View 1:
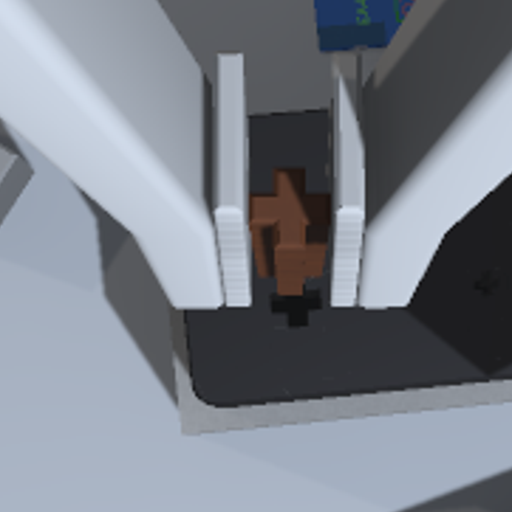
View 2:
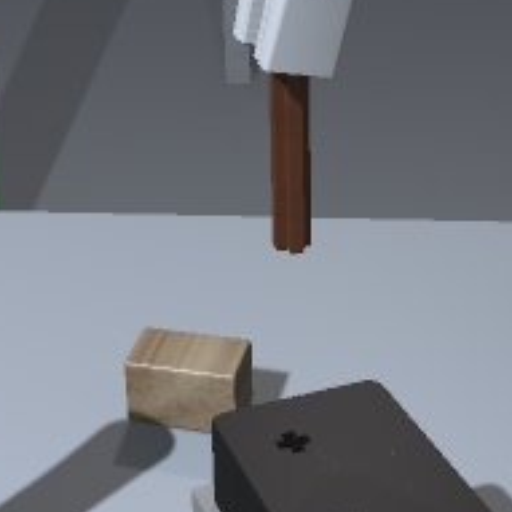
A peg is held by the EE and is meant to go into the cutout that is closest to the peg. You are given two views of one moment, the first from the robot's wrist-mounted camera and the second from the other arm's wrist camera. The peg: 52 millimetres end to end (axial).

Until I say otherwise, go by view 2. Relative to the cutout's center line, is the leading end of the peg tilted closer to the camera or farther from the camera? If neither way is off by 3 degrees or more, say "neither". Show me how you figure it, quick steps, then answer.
If it were straight, the peg would be seen about 62° from end-on
It's seen about 62° from end-on
Its upper end leans 62 - 62 = 0°
Final answer: neither
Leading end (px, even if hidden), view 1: [290, 265]
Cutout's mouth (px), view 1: [296, 301]
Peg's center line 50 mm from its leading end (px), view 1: [289, 210]
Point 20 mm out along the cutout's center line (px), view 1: [296, 289]
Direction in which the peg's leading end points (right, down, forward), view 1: [-0.10, 0.01, 0.99]
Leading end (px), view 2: [292, 246]
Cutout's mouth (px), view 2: [293, 442]
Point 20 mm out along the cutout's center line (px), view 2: [292, 360]
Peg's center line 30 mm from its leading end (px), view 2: [289, 108]
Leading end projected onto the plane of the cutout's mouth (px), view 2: [295, 439]
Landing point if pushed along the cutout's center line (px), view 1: [290, 296]
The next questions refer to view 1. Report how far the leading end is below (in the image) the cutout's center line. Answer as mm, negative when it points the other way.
-0.6
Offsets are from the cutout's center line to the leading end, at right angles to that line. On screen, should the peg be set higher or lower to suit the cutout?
lower
